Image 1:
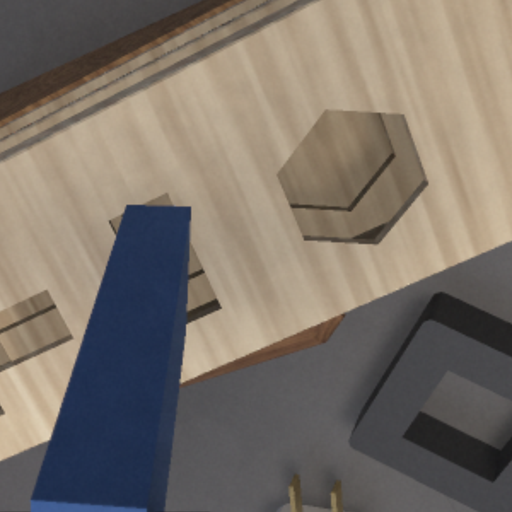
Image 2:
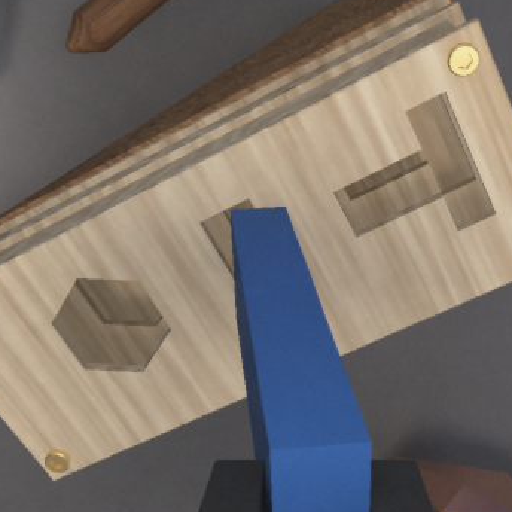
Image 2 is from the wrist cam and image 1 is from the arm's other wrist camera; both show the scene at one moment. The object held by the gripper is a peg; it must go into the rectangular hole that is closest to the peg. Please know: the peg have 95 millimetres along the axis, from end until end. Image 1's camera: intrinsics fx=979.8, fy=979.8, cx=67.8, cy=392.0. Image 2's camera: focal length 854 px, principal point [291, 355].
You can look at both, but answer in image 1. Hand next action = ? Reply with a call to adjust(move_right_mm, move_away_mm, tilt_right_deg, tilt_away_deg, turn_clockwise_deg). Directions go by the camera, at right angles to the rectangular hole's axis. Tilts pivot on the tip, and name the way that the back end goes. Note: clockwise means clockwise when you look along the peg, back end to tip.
adjust(1.8, 0.3, 7, -2, -26)
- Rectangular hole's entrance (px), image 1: [166, 265]
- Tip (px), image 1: [157, 270]
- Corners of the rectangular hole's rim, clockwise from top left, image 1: [108, 220], [167, 192], [221, 308], [165, 333]
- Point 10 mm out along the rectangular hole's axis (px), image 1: [168, 282]
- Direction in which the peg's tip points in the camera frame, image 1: [0.16, -0.49, 0.86]
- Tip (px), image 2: [260, 264]
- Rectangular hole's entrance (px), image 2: [252, 259]
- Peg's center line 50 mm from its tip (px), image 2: [283, 366]
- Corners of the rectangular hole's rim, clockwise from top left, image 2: [199, 222], [248, 198], [302, 294], [255, 315]
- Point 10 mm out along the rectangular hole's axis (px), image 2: [250, 278]
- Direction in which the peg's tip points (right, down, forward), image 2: [-0.11, -0.45, 0.89]
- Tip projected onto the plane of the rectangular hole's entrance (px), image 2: [260, 259]
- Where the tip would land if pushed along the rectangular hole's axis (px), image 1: [156, 265]
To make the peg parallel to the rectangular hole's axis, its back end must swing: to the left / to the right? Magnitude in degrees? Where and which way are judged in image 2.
Left, 6 degrees
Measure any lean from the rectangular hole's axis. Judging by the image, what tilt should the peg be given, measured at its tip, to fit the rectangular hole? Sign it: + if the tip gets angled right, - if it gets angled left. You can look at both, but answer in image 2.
6°
